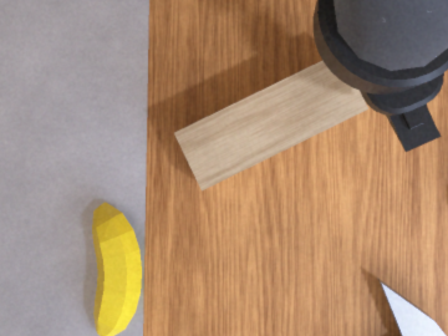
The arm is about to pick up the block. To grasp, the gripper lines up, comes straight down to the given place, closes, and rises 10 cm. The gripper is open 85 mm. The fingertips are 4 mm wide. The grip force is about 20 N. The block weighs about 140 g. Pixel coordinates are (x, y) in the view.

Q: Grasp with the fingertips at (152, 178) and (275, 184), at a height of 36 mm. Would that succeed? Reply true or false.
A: false
